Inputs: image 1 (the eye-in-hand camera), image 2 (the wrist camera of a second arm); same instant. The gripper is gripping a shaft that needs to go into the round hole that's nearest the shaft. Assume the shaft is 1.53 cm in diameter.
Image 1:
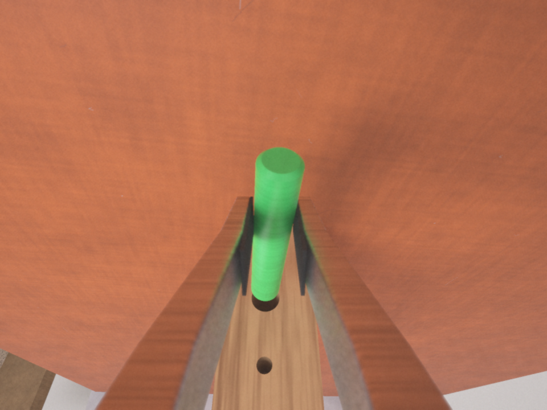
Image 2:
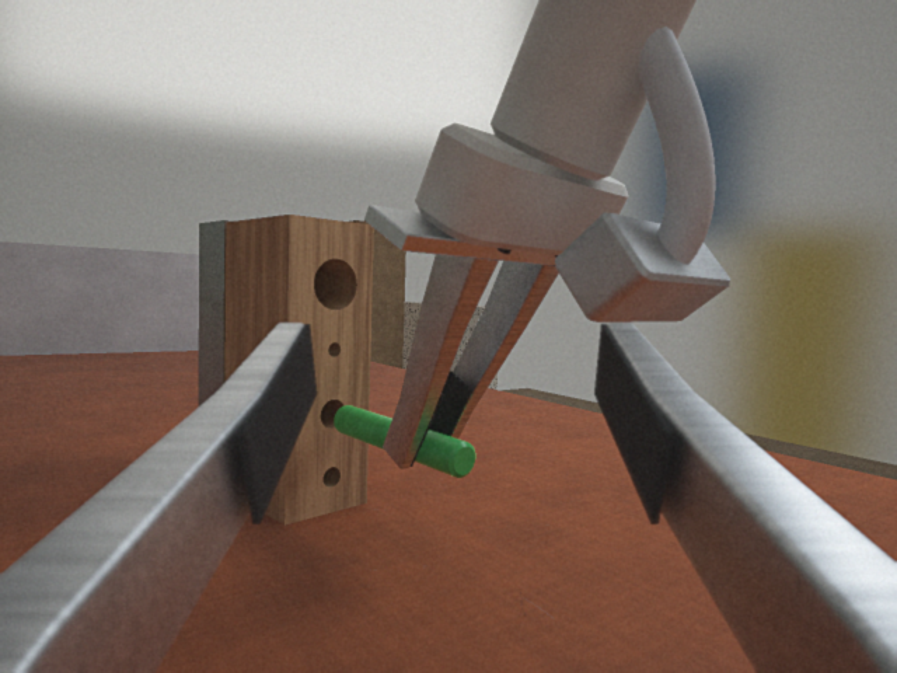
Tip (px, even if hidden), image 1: (265, 288)
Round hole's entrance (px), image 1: (265, 297)
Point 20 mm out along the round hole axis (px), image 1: (264, 283)
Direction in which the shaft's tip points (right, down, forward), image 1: [-0.07, 0.63, 0.78]
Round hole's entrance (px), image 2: (333, 414)
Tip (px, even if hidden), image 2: (345, 418)
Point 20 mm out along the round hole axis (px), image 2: (355, 420)
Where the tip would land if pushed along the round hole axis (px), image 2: (333, 415)
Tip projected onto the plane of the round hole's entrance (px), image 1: (265, 296)
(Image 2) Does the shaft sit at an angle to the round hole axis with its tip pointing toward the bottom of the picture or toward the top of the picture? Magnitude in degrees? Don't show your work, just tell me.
1.6 degrees up
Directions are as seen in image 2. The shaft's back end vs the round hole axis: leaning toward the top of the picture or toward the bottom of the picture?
Down
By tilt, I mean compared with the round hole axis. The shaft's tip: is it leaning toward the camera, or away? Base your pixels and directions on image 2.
away
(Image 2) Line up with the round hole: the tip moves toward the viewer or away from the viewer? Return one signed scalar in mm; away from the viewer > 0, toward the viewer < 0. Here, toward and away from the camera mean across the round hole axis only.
-0.3
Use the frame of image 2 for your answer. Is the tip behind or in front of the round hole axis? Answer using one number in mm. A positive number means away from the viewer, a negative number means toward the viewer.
0.3
